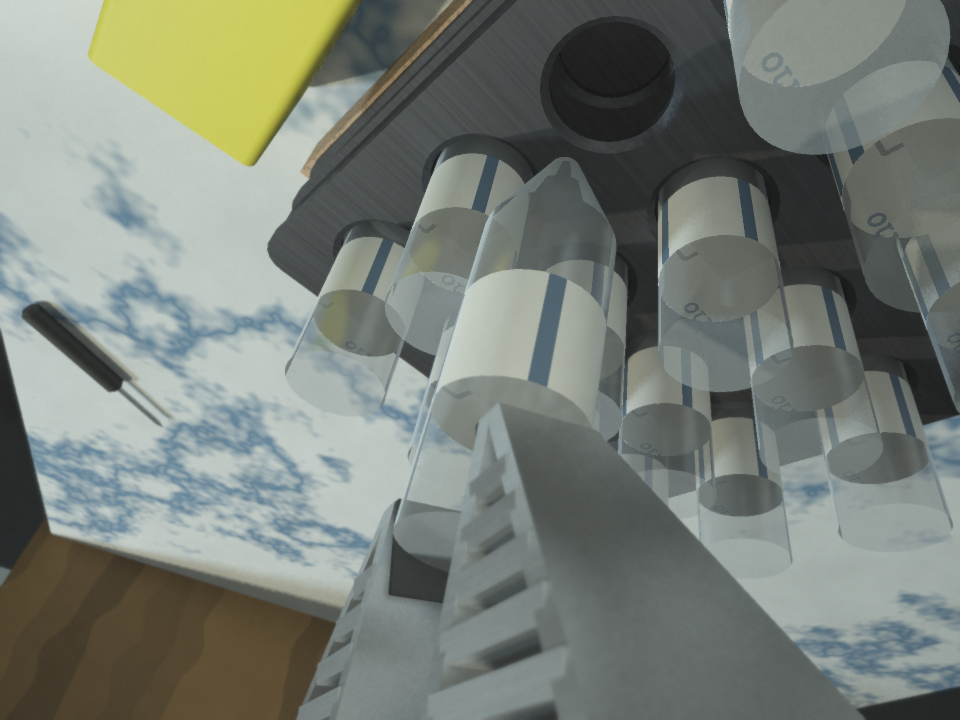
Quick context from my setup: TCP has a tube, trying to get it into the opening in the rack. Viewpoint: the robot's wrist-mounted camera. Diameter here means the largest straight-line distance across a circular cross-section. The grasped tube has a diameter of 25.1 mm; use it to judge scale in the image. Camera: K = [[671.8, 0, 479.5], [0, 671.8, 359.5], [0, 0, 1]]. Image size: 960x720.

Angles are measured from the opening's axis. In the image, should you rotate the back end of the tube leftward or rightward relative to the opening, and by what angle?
Rightward, 2.4°
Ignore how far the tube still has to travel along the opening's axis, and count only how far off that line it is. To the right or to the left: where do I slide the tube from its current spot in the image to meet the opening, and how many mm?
To the right, 7.4 mm
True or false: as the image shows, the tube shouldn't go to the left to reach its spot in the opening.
True
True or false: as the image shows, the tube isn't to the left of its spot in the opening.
False
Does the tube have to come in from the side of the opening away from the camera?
Yes
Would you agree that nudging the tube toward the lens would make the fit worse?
No
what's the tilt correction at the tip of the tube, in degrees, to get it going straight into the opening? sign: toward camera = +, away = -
-4.6°
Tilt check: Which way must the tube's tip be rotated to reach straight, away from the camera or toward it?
The tip must be rotated 4.6° away from the camera.
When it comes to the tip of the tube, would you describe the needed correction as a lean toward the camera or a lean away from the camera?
Away
